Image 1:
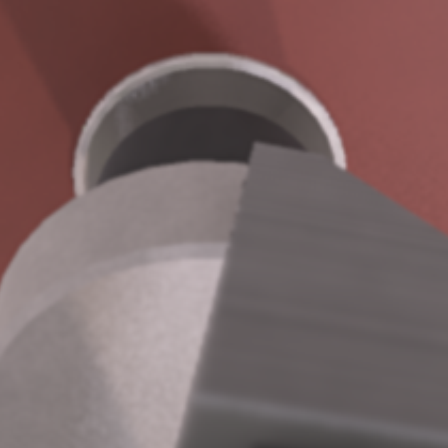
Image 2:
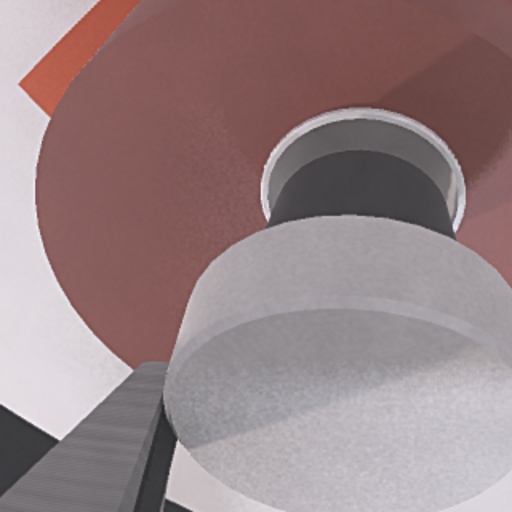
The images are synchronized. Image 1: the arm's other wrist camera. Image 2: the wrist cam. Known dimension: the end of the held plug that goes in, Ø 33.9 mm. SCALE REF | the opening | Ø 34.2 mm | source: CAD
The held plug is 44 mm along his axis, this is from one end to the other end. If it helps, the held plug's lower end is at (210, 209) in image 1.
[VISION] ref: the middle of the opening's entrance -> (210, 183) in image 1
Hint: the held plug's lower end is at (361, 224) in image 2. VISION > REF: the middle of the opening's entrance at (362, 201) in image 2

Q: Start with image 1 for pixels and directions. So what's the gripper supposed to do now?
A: It's lined up and straight, so slide it straight in.
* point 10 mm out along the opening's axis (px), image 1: (209, 223)
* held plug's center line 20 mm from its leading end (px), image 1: (210, 301)
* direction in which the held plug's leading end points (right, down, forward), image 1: [-0.01, -0.56, 0.83]
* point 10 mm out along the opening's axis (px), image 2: (360, 236)
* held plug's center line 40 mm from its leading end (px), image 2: (351, 409)
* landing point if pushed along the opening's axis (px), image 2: (362, 202)
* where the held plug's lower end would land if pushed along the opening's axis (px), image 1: (210, 183)

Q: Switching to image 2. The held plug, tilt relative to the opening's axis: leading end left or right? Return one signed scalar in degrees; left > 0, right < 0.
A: 0
